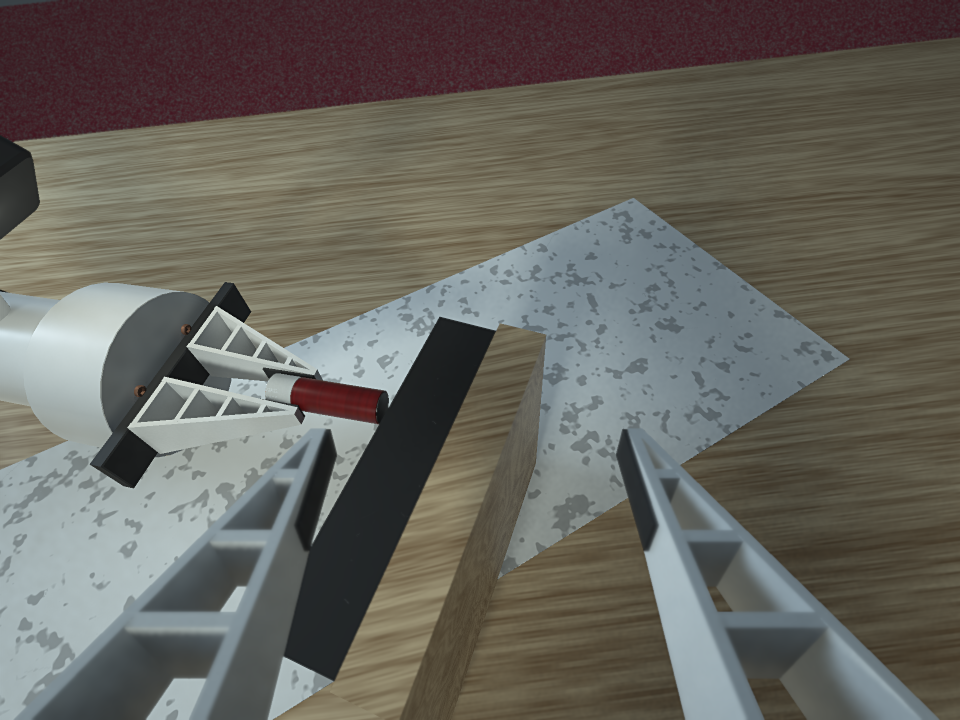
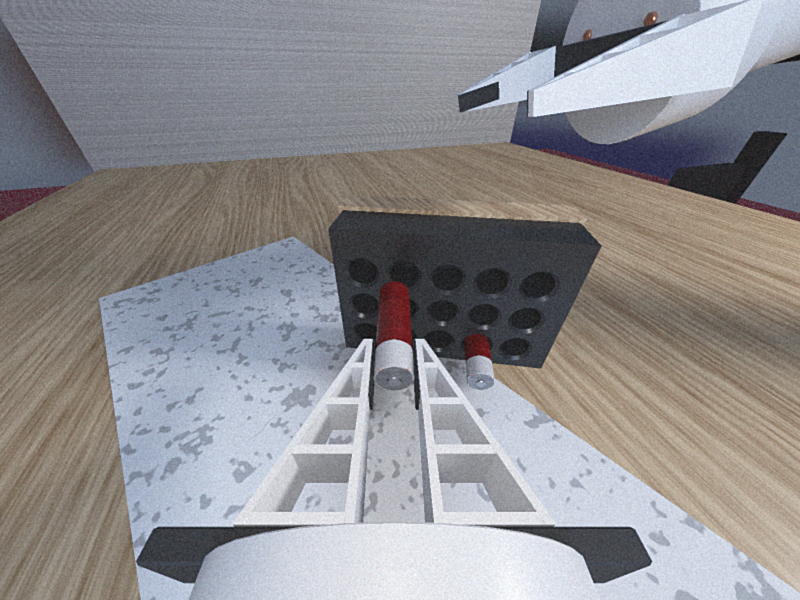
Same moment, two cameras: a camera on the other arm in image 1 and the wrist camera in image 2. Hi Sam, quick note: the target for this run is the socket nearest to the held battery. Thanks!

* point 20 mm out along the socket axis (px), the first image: [366, 409]
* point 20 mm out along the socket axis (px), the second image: [399, 300]
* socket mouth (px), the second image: [403, 276]
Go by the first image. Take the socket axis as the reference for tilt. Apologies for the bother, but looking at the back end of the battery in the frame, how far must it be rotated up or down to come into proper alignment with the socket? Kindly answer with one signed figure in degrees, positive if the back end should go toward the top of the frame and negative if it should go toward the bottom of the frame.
+7°
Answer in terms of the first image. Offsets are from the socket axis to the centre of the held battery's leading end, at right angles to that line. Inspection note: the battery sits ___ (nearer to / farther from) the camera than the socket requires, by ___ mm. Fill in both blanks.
Farther from, 1.8 mm
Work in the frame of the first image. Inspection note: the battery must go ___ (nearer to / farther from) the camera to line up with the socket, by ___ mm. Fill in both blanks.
Nearer to, 1.8 mm
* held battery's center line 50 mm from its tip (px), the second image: [394, 379]
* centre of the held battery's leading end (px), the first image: [382, 407]
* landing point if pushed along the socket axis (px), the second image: [397, 277]
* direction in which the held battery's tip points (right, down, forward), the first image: [0.97, 0.14, -0.18]
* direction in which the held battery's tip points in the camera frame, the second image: [0.00, -0.61, 0.79]
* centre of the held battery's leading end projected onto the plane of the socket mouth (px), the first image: [413, 417]
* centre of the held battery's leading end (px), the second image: [394, 293]
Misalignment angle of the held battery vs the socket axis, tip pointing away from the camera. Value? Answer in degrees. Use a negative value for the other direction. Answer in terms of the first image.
3
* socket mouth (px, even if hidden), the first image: [409, 422]
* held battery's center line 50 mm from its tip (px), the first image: [274, 389]
